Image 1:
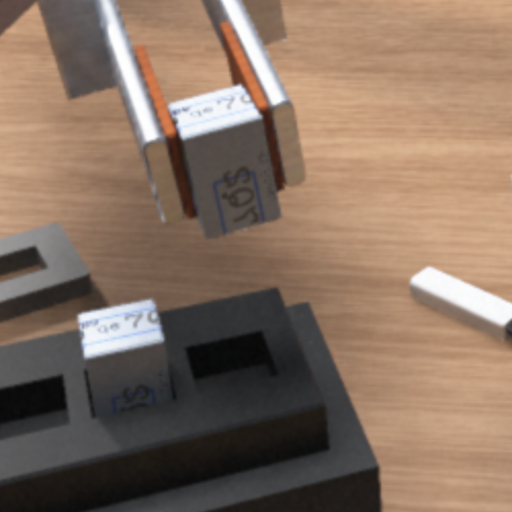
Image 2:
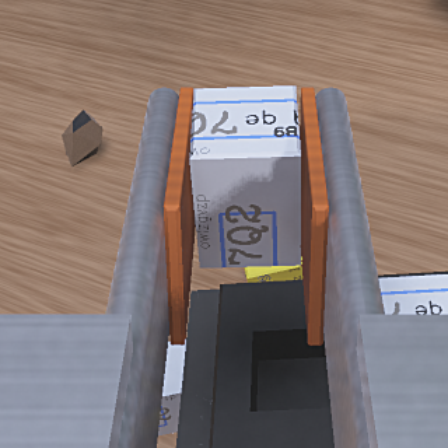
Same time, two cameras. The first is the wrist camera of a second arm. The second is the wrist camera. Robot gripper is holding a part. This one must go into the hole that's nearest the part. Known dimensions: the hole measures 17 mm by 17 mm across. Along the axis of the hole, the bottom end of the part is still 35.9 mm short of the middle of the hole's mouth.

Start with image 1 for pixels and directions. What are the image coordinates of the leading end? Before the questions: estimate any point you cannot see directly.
(235, 212)

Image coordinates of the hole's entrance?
(230, 361)

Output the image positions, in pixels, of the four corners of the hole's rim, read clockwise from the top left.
(184, 347), (262, 330), (278, 375), (197, 394)

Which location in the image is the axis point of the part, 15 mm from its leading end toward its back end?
(221, 147)

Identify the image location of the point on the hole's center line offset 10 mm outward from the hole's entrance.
(226, 322)

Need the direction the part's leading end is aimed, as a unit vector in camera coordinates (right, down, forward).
[0.09, 0.88, 0.46]

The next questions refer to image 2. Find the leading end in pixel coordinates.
(249, 231)

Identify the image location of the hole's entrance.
(298, 367)

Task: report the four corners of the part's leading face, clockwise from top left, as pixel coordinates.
(205, 200), (293, 197), (297, 265), (203, 267)

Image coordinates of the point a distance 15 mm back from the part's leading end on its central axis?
(246, 162)

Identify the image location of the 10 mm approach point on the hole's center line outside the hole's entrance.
(292, 333)

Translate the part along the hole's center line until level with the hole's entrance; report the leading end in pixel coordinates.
(273, 367)

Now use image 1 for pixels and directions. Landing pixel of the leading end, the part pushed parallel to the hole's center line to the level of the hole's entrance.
(251, 357)

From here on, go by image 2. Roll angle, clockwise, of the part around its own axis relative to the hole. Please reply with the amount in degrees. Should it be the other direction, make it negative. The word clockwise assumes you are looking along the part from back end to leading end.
-2

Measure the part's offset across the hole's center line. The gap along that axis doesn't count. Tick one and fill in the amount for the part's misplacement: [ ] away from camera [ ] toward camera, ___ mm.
Away from camera, 0.8 mm

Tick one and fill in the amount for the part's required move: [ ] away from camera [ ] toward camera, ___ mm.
Toward camera, 0.8 mm

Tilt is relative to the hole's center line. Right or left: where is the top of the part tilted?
right

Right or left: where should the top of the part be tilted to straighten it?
left

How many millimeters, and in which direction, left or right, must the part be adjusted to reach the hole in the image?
4.4 mm, right

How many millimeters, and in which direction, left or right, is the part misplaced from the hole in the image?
4.4 mm, left

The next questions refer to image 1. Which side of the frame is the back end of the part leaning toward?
Left

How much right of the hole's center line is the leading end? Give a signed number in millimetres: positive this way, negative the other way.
4.4

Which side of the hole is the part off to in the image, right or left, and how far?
Right, 4.4 mm

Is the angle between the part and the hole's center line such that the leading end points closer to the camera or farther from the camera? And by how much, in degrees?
0 deg
